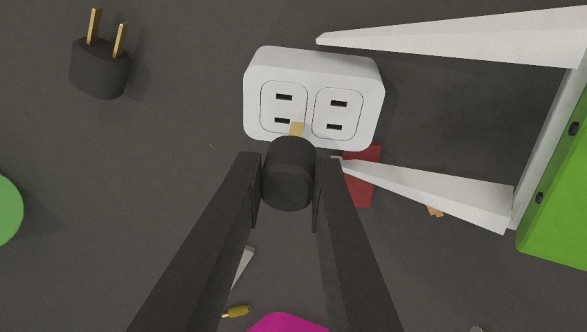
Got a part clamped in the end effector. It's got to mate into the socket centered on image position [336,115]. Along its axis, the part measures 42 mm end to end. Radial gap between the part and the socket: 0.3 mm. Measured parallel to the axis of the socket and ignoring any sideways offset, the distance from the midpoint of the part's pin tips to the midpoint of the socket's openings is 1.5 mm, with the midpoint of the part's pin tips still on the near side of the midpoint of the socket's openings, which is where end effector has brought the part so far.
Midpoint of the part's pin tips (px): (297,133)
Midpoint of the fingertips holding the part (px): (287,176)
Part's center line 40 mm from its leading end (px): (286,188)
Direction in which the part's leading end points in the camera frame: [0.12, -0.63, 0.77]
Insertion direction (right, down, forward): [0.08, -0.61, 0.79]
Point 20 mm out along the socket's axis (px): (337,138)

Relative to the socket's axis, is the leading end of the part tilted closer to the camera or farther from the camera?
Closer

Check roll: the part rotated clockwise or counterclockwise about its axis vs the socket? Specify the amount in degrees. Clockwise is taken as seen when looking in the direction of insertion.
Counterclockwise, 2°

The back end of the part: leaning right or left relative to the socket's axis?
Left

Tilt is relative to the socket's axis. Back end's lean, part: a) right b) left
b

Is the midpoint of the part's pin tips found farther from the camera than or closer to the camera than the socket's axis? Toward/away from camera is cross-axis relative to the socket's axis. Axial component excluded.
Farther

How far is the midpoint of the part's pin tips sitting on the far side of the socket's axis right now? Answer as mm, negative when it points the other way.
10

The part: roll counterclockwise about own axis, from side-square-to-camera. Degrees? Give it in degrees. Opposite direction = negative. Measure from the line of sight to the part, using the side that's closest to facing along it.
6
